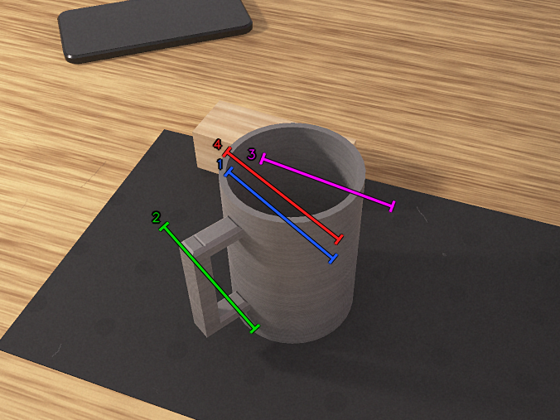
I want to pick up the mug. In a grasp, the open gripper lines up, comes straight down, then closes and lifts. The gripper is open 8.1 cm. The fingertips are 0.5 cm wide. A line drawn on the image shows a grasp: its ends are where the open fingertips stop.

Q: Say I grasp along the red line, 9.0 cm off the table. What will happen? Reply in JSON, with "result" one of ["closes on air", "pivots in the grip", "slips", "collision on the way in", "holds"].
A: {"result": "holds"}
